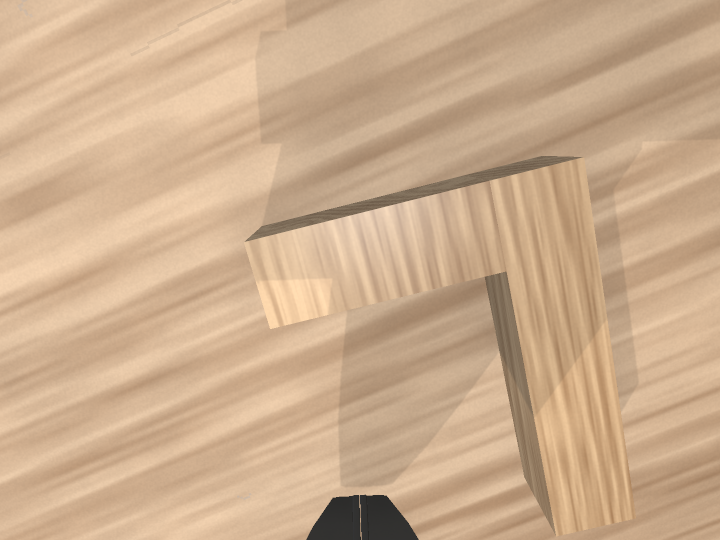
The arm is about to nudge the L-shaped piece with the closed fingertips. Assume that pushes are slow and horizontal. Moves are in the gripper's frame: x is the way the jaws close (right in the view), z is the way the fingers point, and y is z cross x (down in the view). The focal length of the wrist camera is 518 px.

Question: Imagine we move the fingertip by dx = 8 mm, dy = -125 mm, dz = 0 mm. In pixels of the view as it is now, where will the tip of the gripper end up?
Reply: (375, 87)

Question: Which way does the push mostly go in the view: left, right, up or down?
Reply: up

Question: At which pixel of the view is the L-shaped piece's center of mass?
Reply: (485, 309)

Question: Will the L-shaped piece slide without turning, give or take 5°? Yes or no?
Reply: No
